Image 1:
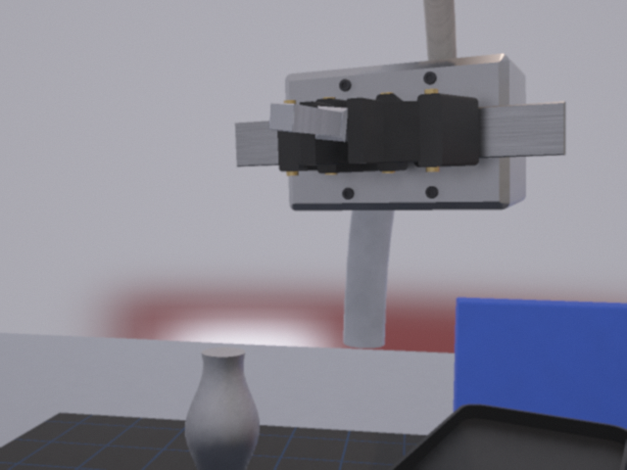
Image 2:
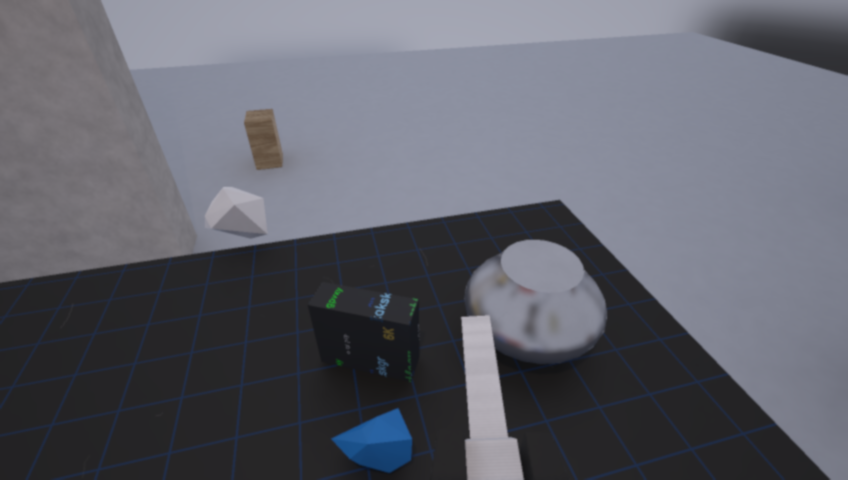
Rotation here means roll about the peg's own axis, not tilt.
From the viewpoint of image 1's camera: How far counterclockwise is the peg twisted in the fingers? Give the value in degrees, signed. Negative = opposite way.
-7
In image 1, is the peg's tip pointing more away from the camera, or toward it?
toward
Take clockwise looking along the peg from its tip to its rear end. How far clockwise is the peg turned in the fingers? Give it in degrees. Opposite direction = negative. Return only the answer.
7
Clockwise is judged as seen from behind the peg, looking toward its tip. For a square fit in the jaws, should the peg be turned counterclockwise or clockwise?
clockwise
